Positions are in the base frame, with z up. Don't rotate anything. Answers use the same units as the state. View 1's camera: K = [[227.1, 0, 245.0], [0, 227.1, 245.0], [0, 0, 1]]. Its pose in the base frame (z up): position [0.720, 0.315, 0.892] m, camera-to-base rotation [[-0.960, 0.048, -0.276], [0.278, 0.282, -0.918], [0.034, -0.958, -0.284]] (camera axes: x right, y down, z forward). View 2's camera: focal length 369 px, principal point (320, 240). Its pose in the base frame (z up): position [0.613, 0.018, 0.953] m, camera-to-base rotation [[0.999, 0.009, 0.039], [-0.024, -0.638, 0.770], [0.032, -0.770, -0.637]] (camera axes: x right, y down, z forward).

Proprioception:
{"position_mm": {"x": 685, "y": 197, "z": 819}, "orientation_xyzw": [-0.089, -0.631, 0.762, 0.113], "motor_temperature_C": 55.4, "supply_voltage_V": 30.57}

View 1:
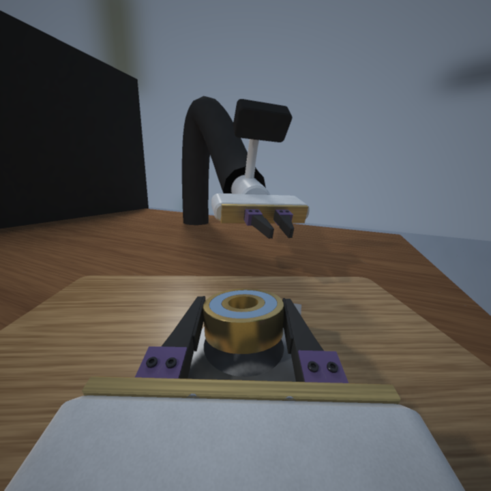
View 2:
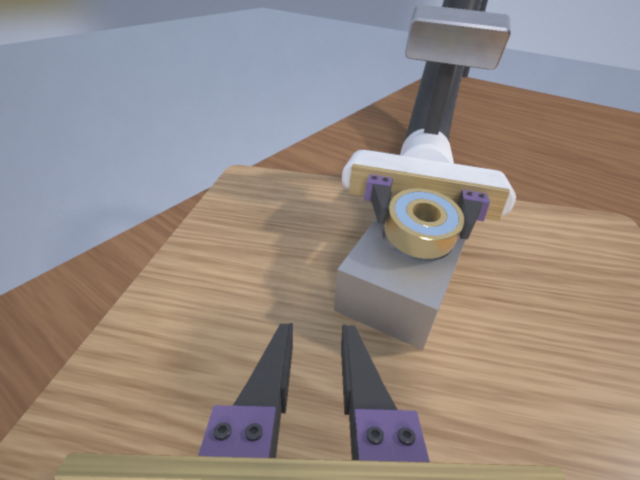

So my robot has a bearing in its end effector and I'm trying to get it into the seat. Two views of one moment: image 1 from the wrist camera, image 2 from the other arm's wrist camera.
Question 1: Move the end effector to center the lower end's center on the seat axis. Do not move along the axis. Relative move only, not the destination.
{"x": 1, "y": 3, "z": 0}
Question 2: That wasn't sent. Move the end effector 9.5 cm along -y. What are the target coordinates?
{"x": 685, "y": 102, "z": 819}
